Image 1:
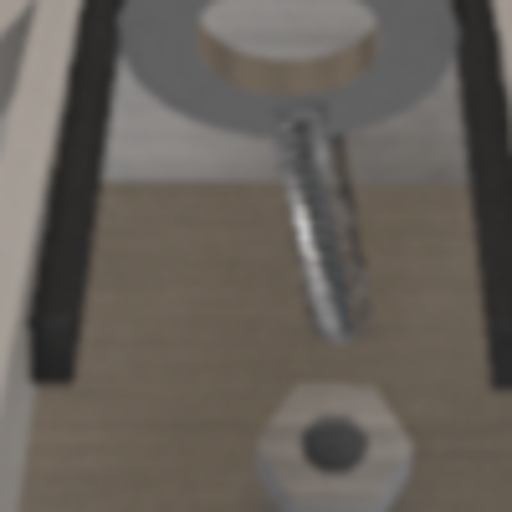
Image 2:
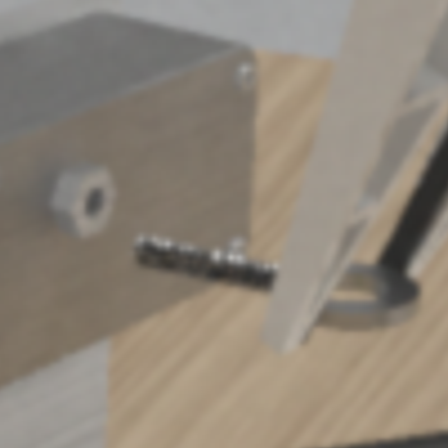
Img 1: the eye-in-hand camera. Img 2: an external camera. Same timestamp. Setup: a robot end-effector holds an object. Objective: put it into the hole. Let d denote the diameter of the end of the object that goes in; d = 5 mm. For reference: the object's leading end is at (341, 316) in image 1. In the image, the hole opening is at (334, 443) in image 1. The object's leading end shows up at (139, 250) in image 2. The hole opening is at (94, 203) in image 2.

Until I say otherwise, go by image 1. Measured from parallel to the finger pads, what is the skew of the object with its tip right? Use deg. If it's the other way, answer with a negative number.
7

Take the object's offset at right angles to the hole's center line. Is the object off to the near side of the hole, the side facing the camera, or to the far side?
far

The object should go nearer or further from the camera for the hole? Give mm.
Nearer, 5.6 mm.

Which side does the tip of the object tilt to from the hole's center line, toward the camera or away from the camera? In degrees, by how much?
1° away
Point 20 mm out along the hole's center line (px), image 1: (340, 301)
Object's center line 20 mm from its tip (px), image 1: (313, 164)
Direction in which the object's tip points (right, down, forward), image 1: [0.10, 0.63, 0.77]
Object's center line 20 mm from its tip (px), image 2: (253, 275)
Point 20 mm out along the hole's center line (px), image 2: (198, 232)
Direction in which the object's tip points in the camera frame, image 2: [-0.85, -0.19, 0.50]
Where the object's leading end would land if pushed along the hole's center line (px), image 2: (92, 236)
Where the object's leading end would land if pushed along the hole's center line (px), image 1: (338, 380)

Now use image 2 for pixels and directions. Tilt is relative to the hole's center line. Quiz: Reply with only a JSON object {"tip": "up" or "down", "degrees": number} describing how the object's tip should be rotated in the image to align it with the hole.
{"tip": "up", "degrees": 3}

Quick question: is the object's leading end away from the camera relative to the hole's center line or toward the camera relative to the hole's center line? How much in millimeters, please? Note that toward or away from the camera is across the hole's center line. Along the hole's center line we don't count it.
2.0 mm away

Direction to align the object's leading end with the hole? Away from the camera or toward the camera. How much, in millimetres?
2.0 mm toward
